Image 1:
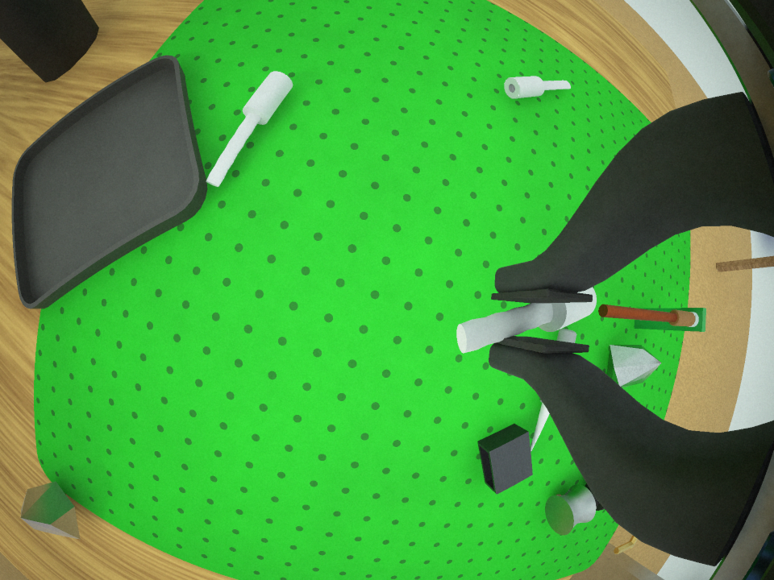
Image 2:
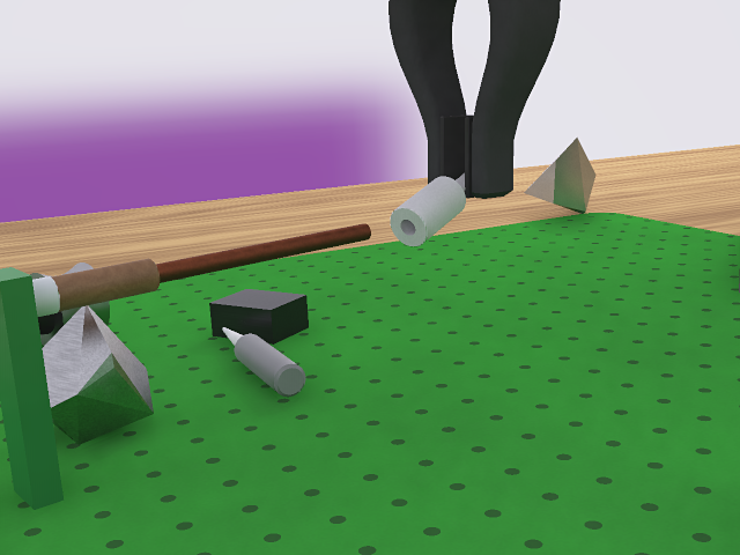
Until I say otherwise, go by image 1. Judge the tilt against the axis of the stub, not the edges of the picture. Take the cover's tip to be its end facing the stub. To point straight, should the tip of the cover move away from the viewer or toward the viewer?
toward
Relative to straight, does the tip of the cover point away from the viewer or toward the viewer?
away
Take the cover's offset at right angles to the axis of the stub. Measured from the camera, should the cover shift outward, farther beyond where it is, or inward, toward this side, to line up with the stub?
Inward
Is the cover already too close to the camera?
No
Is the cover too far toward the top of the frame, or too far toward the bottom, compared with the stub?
Too far toward the top
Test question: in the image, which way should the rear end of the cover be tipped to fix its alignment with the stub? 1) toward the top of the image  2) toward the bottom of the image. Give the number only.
1
